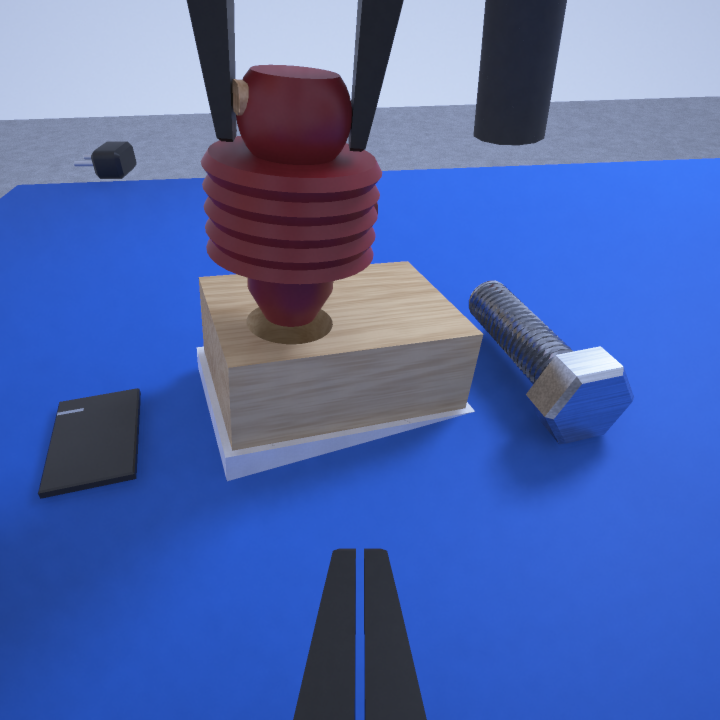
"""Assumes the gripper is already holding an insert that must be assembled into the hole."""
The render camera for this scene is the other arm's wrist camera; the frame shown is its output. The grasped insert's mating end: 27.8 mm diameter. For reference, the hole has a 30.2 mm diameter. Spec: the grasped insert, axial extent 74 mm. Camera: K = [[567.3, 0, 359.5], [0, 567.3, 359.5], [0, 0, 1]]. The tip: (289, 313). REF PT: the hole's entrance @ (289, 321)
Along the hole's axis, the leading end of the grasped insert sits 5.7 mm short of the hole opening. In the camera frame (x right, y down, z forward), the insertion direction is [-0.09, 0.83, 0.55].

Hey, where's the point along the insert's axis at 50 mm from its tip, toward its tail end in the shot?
(293, 163)
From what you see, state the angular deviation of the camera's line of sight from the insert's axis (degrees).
61°
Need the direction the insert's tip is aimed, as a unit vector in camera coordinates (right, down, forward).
[-0.09, 0.83, 0.55]
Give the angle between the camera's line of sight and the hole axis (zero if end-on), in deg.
60°
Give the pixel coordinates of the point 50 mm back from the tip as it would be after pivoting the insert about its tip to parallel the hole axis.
(293, 163)
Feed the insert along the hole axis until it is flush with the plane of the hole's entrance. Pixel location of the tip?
(289, 328)
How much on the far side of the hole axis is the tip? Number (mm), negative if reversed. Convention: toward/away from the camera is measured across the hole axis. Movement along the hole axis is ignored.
-4.8
